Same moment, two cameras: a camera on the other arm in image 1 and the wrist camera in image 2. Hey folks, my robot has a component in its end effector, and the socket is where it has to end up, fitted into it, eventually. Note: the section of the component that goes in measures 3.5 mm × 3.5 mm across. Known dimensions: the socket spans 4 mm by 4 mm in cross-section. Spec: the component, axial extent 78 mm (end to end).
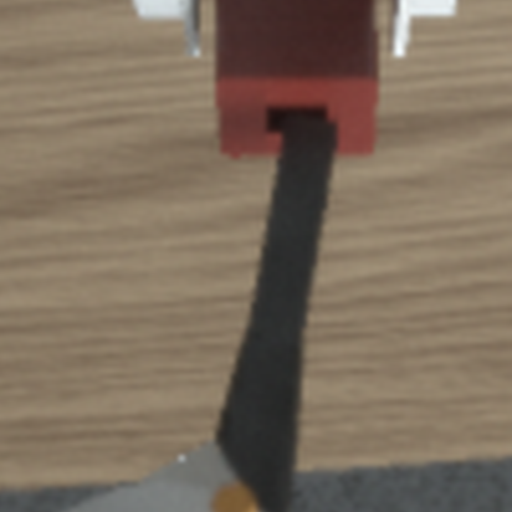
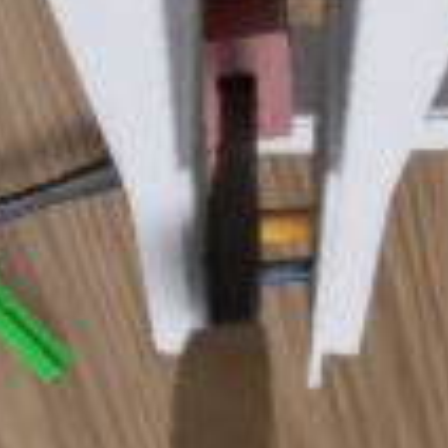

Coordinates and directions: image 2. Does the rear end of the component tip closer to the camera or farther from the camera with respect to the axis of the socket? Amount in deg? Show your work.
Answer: If it were straight, the component would be seen about 29° from end-on
It's seen about 19° from end-on
Its rear end leans 29 - 19 = 10° closer to the camera, so its tip points farther from the camera
So: Closer, 10 degrees
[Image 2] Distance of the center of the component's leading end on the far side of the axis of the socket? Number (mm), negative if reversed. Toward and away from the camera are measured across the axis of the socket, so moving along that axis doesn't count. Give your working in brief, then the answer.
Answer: Image 2: tip at [239, 106], socket at [237, 93]
Image 1: tip at [312, 126], socket at [297, 119]
Let g be the gap along the axis, d the offset away from image 2's camera, and s the offset to the right in image 2
s ≈ 0.0 mm
In image 2 it looks 1.2 mm out along the axis: 0.48 g + 0.88 d = 1.2
In image 1 it looks 0.5 mm out along the axis: 0.88 g - 0.05 d - 0.48 s = 0.5
Solving: g = 0.6 mm, d = 1.0 mm
So: 1.0
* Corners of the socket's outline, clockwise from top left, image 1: [266, 104], [327, 104], [327, 133], [267, 134]
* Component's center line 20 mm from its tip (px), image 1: [261, 415]
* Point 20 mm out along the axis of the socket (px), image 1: [299, 402]
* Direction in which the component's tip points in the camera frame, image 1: [0.16, -0.96, 0.21]
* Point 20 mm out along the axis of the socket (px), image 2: [260, 209]
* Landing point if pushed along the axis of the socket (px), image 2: [238, 103]
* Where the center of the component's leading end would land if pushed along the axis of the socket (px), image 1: [312, 118]
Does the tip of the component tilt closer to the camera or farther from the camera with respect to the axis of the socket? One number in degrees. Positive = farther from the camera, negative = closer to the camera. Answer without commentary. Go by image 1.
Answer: -6
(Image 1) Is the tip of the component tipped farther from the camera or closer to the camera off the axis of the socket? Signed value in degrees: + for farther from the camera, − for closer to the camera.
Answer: -6
